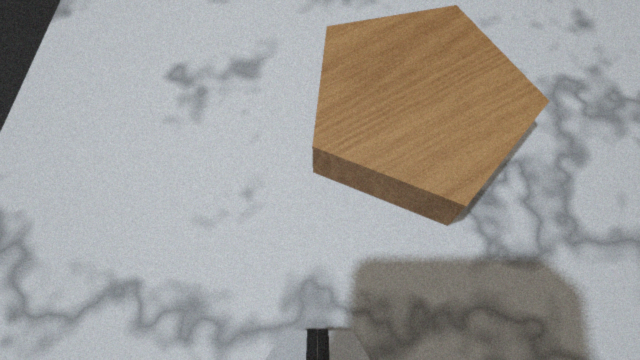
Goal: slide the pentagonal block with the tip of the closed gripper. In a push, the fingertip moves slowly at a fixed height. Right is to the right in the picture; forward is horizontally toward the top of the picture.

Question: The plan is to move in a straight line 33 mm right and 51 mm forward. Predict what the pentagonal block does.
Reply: It slides, and turns counterclockwise by about 20° (seen from above).

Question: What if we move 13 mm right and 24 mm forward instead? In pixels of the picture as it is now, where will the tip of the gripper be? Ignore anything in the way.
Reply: [368, 251]
